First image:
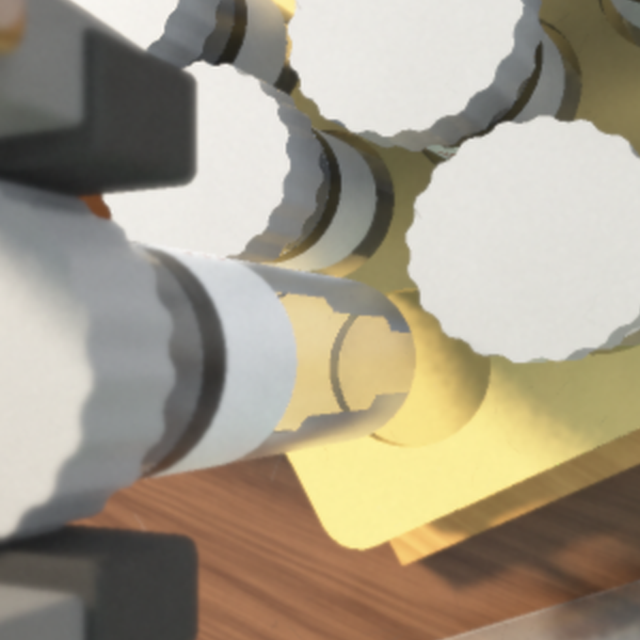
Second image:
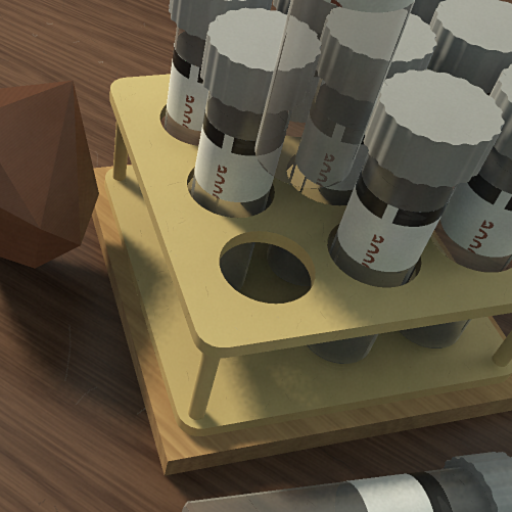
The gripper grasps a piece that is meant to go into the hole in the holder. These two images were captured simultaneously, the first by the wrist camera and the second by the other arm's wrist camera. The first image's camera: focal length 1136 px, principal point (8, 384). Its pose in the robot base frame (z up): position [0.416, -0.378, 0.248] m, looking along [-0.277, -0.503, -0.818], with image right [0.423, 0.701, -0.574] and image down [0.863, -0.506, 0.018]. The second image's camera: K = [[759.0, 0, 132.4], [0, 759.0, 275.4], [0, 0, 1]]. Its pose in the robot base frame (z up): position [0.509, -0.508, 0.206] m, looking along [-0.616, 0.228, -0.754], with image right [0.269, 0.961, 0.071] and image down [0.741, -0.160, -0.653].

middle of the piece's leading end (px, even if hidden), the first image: (334, 360)
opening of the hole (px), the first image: (406, 368)
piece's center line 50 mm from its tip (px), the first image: (171, 361)
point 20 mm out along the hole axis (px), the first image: (369, 369)
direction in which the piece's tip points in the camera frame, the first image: [0.57, -0.02, 0.82]
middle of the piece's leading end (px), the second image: (302, 158)
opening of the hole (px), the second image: (267, 265)
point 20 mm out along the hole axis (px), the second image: (283, 213)
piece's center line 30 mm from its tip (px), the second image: (336, 47)
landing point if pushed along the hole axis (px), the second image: (269, 262)
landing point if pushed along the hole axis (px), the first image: (409, 360)
